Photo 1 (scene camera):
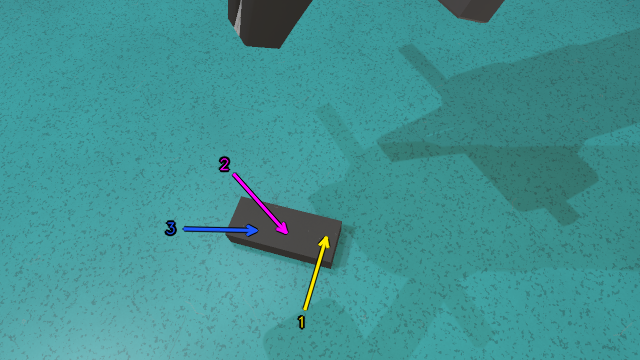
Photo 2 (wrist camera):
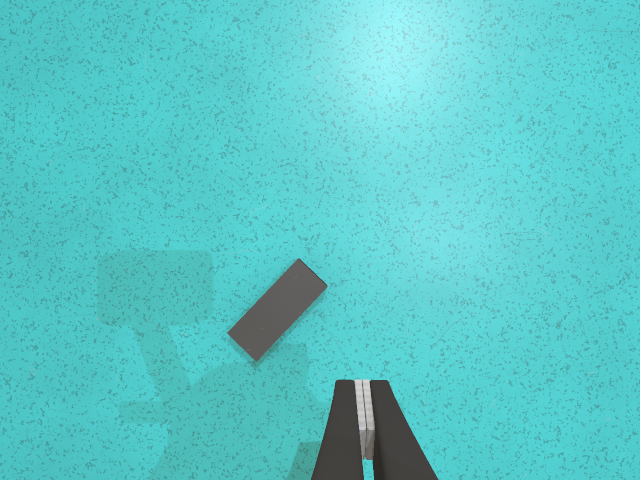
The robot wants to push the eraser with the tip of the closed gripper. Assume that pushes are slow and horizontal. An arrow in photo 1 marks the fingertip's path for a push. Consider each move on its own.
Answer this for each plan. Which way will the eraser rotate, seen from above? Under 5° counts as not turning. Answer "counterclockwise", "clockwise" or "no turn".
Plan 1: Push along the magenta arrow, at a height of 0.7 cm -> counterclockwise
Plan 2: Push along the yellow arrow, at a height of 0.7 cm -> counterclockwise
